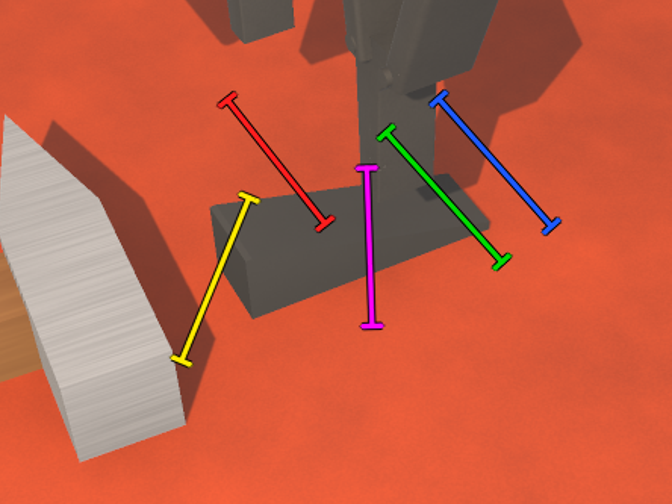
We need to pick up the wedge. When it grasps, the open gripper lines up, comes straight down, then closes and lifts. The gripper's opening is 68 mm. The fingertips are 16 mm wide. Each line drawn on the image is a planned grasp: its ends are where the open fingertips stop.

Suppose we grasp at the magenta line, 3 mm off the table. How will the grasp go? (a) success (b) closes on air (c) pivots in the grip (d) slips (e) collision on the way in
a
